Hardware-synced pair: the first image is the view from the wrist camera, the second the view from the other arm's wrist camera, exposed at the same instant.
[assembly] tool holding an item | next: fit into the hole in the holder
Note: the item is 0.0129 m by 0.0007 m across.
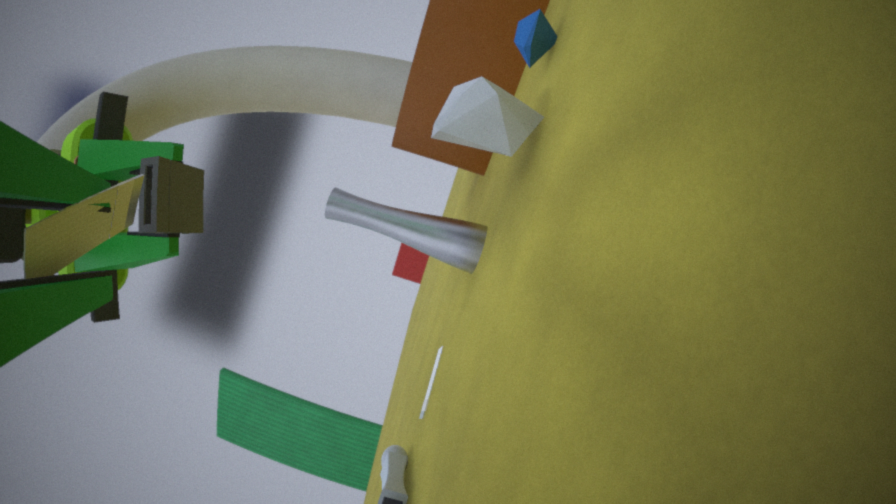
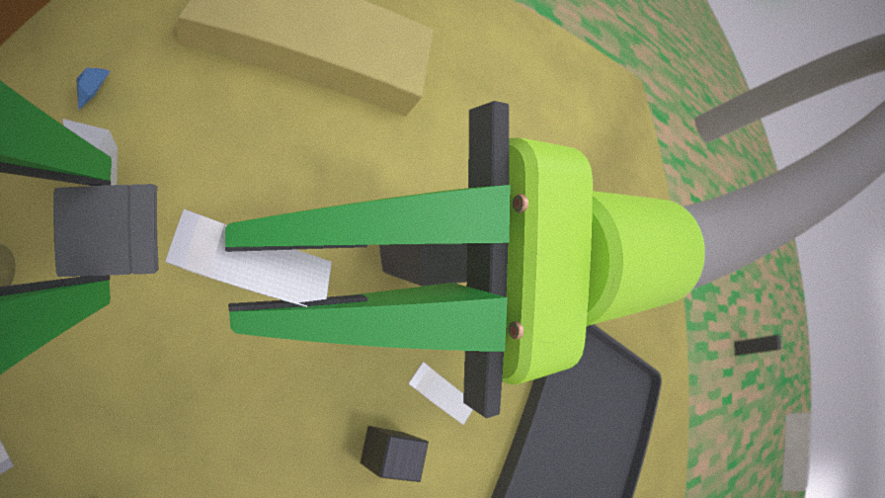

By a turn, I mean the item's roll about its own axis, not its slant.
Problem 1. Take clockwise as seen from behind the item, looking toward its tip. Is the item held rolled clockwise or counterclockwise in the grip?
clockwise
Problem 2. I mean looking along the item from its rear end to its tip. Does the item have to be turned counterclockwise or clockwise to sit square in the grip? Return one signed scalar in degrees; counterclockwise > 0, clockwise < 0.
29
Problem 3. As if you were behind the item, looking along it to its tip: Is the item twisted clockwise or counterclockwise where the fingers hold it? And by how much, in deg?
29 deg clockwise
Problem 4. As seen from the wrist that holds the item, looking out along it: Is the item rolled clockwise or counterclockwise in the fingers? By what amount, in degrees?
29 deg clockwise
